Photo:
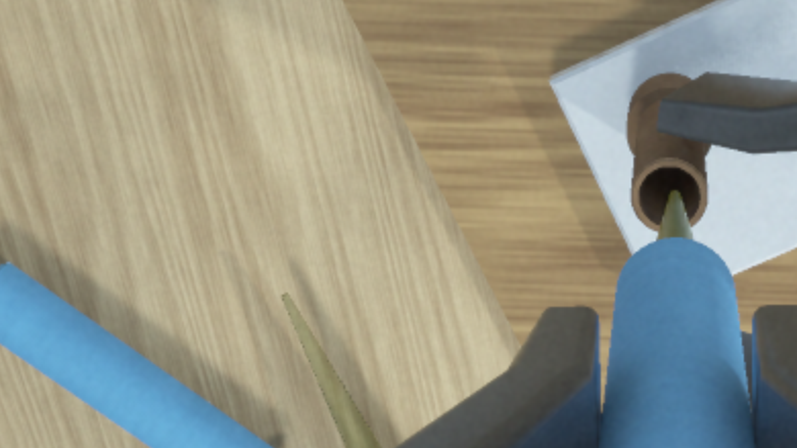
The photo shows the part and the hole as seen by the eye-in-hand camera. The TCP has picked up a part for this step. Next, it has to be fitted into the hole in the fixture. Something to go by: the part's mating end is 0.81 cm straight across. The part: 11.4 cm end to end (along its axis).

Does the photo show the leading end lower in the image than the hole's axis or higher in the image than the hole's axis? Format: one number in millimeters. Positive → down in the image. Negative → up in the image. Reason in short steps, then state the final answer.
Leading end at (675, 195), hole at (669, 197)
Gap along the axis ≈ 9.1 mm
Pushed straight in, it lands at (674, 181)
Its miss has a component of 15.6 px up in the image
Scale that way ≈ 6.43 px/mm
Offset = 15.6 / 6.43 = 2.4 mm
Answer: -2.4
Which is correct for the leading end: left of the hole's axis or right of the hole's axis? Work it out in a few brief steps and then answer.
Leading end at (675, 195), hole at (669, 197)
Gap along the axis ≈ 9.1 mm
Pushed straight in, it lands at (674, 181)
Its miss has a component of 5.5 px right
Scale that way ≈ 6.56 px/mm
Offset = 5.5 / 6.56 = 0.8 mm
Answer: right
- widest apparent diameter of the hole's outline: 62 px
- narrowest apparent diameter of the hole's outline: 61 px
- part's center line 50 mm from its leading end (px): (675, 299)
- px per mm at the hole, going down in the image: 6.4
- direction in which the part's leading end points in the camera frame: [-0.02, -0.35, 0.94]
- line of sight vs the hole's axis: 14 degrees
